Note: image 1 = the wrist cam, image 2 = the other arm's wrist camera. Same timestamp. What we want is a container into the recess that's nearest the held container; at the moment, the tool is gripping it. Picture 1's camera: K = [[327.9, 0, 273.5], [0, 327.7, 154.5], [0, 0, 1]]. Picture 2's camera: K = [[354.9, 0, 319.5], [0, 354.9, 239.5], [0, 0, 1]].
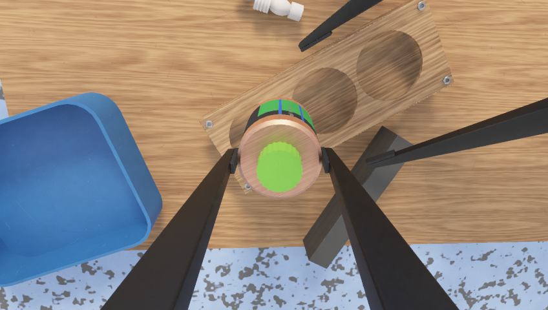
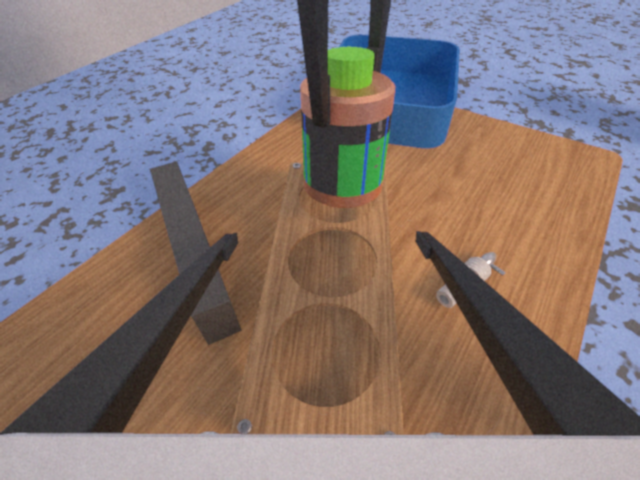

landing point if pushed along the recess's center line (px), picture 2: (341, 211)
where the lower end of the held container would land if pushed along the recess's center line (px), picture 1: (277, 122)
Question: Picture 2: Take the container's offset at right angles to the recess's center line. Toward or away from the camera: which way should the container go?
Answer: Away from the camera
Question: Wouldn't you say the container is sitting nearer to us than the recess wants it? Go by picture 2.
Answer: Yes
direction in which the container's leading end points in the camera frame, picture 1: [0.02, -0.37, 0.93]
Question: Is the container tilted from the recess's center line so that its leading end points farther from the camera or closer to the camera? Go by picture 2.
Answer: closer
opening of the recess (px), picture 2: (337, 195)
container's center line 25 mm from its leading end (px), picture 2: (344, 147)
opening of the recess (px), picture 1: (262, 136)
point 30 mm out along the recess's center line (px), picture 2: (337, 157)
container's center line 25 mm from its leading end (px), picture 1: (279, 140)
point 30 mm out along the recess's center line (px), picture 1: (264, 148)
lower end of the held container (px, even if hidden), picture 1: (280, 129)
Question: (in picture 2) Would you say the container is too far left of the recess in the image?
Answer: No
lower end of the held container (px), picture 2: (342, 186)
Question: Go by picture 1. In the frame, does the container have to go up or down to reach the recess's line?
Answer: It has to go down in the frame.
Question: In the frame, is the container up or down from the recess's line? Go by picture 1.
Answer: It's up from the line in the frame.
